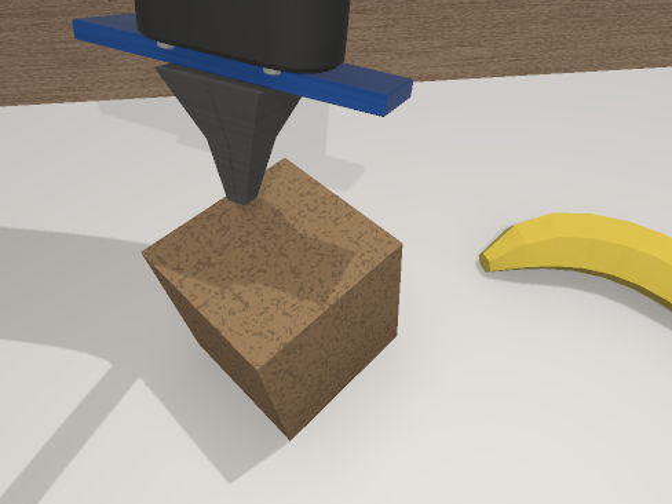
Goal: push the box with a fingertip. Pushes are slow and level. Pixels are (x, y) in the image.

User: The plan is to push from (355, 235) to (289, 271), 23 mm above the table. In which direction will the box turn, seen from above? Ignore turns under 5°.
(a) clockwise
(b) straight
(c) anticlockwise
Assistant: c

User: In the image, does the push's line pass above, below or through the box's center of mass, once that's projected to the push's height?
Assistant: Above it
